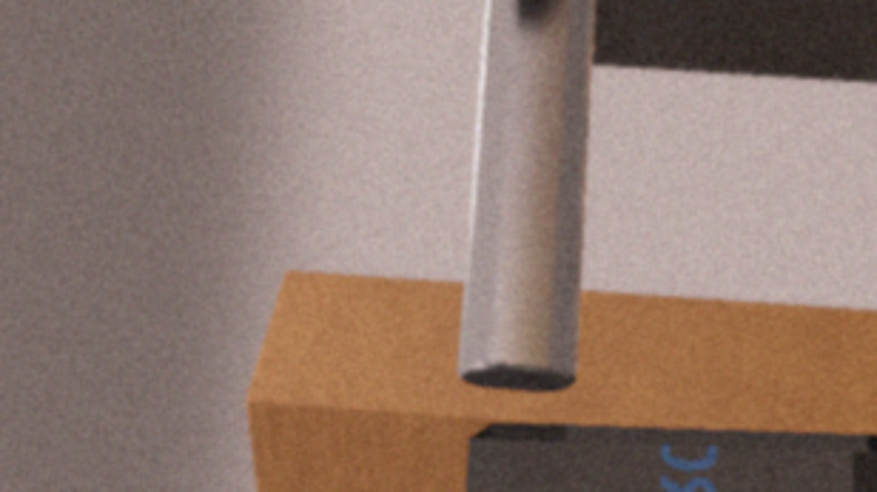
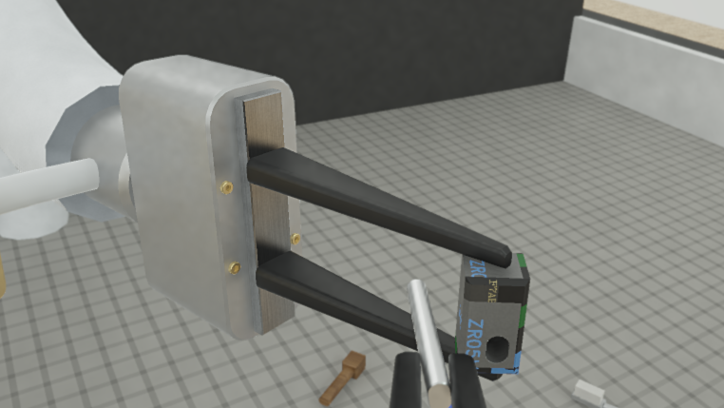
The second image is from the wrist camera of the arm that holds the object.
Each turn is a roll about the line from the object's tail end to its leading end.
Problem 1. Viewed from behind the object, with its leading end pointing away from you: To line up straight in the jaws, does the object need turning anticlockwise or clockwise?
Clockwise

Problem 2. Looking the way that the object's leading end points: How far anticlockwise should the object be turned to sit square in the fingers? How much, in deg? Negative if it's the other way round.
-9

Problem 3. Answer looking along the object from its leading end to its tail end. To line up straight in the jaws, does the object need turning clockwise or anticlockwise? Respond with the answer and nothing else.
Anticlockwise

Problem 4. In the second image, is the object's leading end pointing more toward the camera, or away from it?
Away
